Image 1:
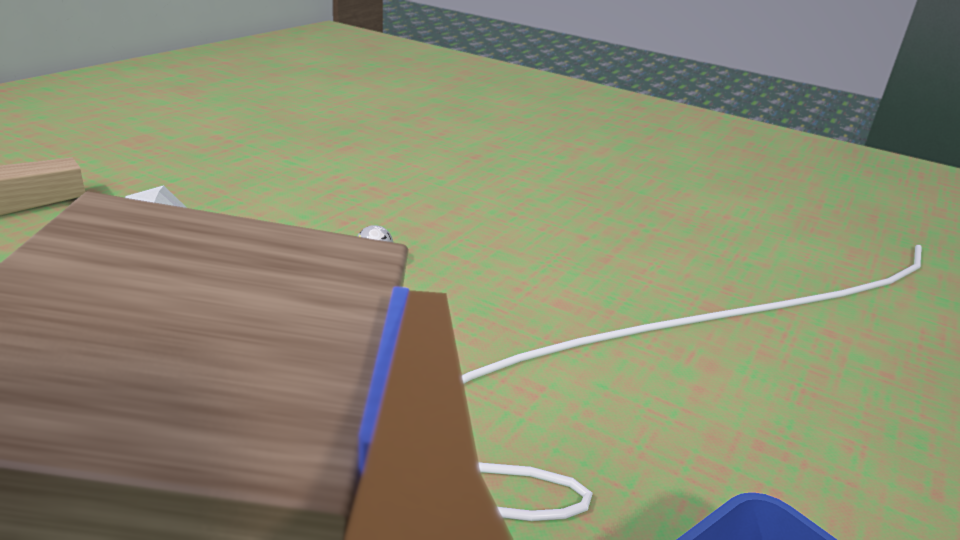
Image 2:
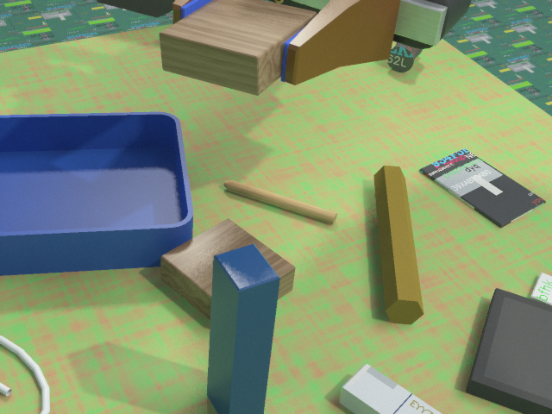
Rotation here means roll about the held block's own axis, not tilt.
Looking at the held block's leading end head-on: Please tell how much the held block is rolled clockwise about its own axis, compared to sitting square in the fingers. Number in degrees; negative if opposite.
-6
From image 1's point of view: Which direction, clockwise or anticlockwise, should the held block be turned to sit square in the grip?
Anticlockwise
